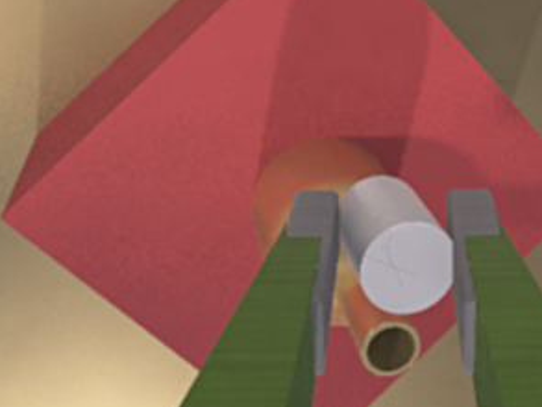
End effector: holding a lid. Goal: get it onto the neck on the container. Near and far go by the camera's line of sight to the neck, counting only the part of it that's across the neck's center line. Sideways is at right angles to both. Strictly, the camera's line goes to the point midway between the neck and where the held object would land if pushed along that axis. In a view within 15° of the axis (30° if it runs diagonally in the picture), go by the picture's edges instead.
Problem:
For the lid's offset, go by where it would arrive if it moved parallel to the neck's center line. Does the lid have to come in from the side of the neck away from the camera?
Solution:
No
